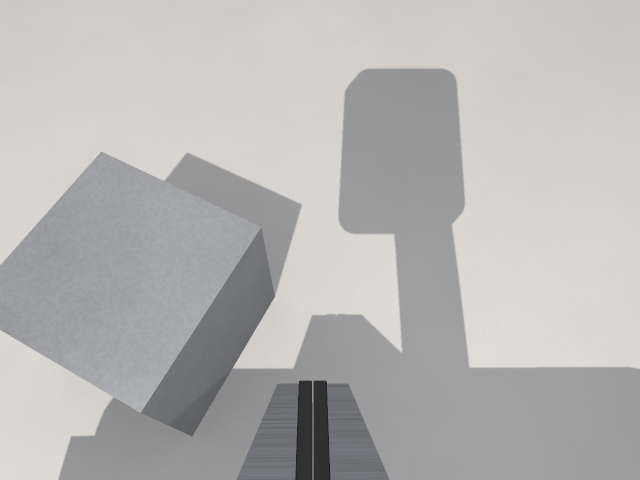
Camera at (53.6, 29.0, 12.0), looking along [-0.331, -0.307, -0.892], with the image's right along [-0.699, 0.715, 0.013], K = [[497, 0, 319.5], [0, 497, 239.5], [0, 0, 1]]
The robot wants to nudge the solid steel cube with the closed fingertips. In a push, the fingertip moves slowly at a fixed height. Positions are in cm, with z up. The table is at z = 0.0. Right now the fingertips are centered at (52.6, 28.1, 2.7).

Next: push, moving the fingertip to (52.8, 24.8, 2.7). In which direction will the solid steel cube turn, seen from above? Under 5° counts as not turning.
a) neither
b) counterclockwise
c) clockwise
b

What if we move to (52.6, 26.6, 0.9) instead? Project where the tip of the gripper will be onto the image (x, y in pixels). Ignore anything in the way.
(264, 366)
